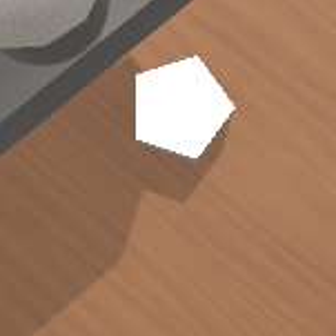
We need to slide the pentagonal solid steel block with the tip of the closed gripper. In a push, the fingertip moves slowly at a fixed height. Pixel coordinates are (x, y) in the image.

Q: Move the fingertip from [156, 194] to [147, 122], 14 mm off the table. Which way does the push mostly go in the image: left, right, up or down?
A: up

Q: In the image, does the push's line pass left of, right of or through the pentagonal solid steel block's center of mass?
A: Left of it

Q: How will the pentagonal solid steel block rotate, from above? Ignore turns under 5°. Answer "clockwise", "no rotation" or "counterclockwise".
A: clockwise
